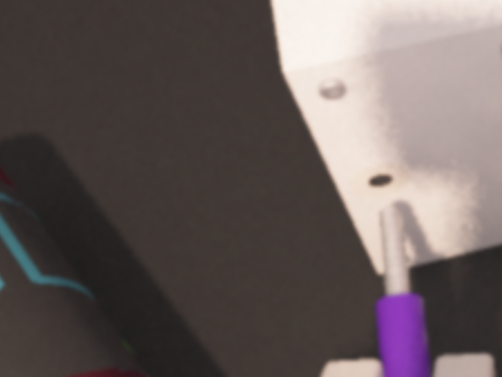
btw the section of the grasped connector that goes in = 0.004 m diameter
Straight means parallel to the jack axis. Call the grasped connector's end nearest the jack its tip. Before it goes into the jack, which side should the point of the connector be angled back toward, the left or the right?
It should be angled back toward the left.
